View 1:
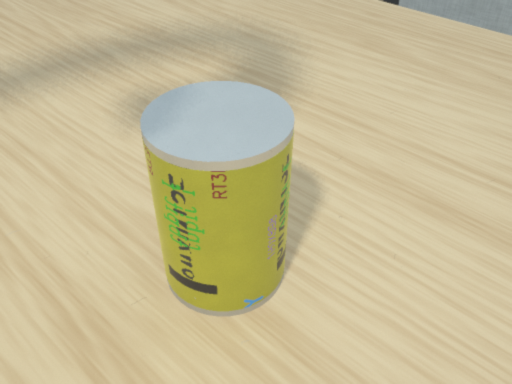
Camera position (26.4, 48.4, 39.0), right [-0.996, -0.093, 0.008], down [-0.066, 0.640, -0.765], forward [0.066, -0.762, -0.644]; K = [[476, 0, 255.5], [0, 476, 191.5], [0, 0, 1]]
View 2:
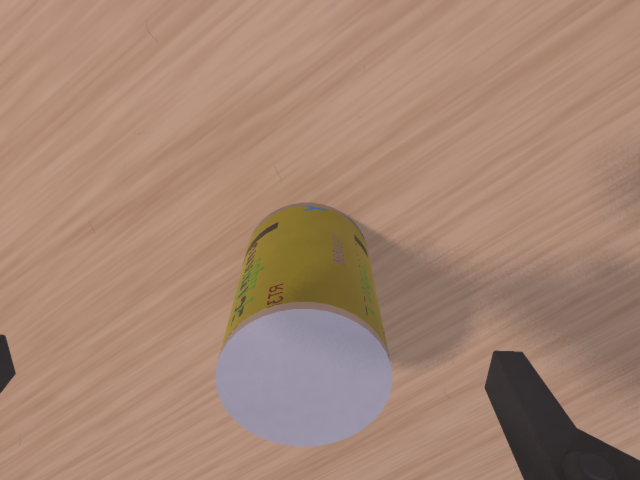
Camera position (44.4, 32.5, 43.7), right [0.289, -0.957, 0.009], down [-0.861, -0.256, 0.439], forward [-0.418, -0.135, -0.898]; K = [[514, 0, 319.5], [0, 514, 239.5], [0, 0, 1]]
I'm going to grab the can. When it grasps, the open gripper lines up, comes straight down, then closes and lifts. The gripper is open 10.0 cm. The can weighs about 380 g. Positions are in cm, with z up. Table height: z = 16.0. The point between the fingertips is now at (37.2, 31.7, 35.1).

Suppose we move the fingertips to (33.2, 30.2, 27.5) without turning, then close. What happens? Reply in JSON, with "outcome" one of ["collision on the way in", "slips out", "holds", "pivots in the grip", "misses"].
{"outcome": "misses"}

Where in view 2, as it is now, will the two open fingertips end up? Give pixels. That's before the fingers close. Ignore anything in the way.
(156, 315) and (419, 324)

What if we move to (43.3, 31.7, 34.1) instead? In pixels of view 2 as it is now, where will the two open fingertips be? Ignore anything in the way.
(55, 53) and (613, 79)

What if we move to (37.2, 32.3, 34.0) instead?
(9, 317) and (450, 332)
